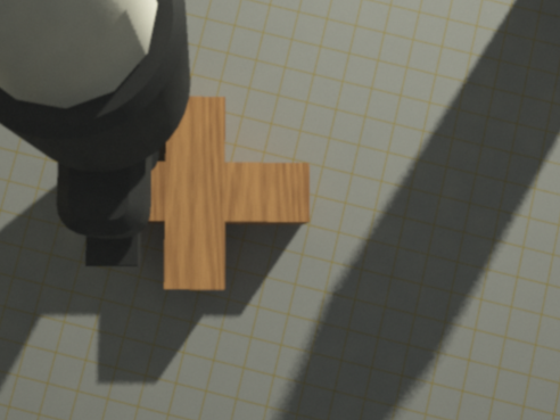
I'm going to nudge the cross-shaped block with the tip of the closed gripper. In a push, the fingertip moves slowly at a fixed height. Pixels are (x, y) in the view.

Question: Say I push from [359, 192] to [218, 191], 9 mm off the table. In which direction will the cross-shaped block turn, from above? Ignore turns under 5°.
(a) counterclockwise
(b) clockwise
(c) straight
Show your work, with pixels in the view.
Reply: In the view, it goes mostly left.
The center of mass is at [195, 194].
The push's line passes through the center of mass.
Pushing left, through the center of mass, slides it with almost no turn.
Answer: c
